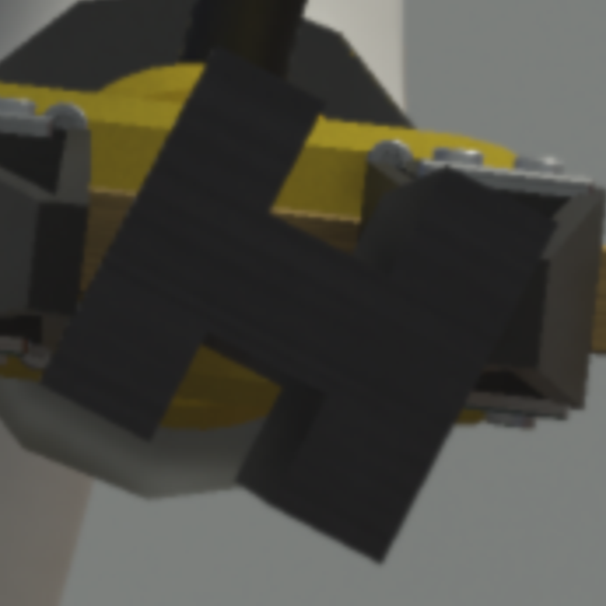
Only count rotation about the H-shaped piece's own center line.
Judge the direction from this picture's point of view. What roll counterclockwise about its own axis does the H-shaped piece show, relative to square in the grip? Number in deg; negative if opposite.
-21
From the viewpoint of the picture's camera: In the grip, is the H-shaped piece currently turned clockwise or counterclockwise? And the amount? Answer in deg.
Clockwise, 21 degrees
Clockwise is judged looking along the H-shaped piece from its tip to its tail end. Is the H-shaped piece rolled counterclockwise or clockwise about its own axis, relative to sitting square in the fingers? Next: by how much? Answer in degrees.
Clockwise, 21 degrees
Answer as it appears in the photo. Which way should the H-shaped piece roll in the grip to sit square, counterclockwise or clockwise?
Counterclockwise
